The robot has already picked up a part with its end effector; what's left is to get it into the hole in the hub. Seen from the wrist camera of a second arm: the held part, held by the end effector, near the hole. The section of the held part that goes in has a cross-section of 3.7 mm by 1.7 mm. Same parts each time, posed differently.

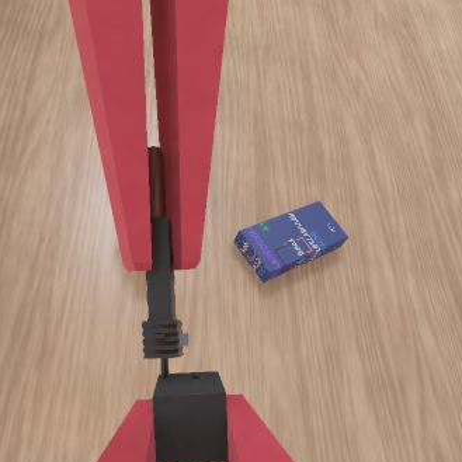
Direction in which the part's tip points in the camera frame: [0.04, 1.00, 0.02]

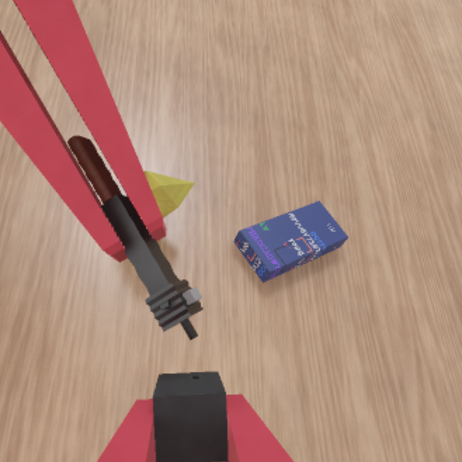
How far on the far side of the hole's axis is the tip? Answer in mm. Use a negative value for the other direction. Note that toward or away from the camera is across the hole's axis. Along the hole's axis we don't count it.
1.3
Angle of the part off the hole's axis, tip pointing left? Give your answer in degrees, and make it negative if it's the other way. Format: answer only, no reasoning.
-28
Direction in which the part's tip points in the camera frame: [0.50, 0.86, 0.05]

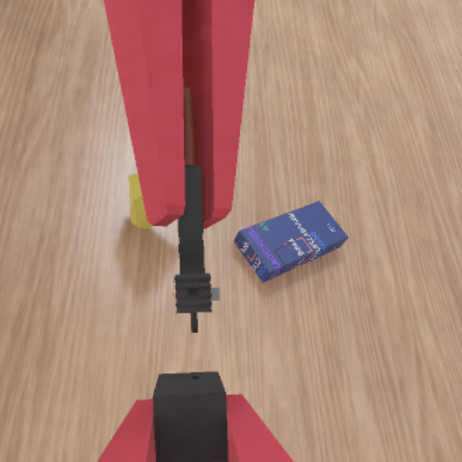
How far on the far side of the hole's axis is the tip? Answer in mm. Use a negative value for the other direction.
-0.1
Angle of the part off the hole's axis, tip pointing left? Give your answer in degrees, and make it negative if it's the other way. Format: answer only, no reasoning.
0
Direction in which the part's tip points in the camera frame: [0.03, 0.99, 0.12]

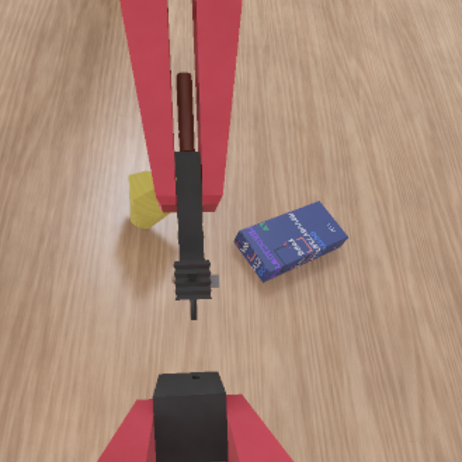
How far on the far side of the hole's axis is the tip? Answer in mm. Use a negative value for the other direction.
0.0
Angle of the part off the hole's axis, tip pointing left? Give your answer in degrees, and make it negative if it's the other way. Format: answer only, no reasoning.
0
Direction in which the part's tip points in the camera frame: [0.03, 0.99, 0.13]

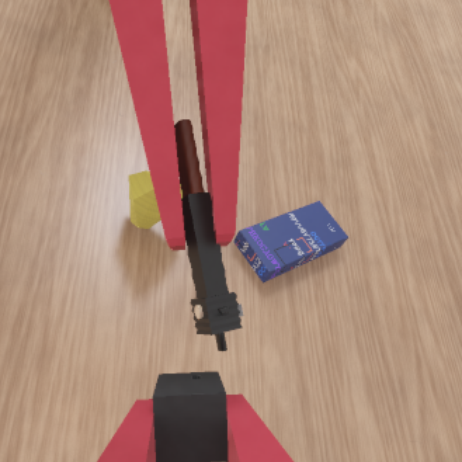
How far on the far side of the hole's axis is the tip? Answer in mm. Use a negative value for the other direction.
3.3
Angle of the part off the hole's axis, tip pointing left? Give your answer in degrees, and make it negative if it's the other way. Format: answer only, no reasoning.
-9
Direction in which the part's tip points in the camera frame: [0.18, 0.97, 0.13]

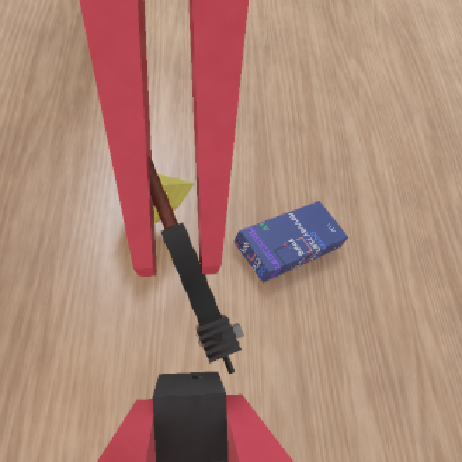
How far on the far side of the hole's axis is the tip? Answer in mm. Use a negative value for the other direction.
2.6
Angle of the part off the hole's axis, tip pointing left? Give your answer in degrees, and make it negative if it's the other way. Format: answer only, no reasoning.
-20
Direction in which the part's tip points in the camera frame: [0.38, 0.92, 0.12]
